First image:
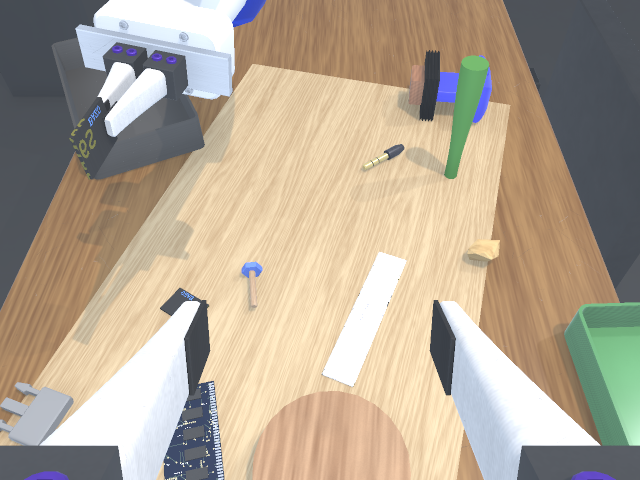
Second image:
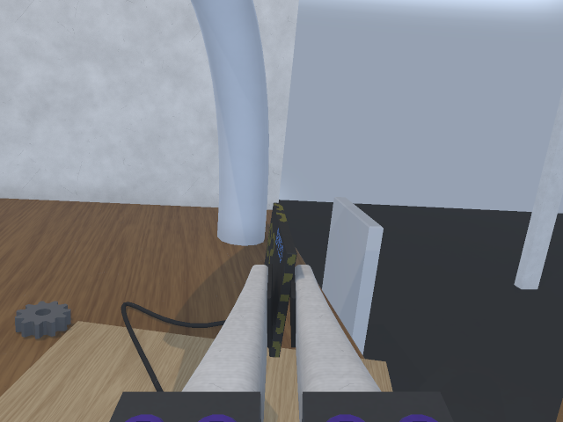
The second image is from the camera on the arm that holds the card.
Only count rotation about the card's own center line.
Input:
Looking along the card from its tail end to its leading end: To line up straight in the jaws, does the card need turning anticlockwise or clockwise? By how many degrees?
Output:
anticlockwise, 8°

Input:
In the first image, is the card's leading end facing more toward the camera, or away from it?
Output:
toward

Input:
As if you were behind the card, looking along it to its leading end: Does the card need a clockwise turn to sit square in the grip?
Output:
no

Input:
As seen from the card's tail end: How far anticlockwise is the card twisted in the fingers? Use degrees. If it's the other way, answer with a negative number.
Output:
-8

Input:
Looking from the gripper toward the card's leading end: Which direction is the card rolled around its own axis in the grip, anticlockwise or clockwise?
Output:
clockwise
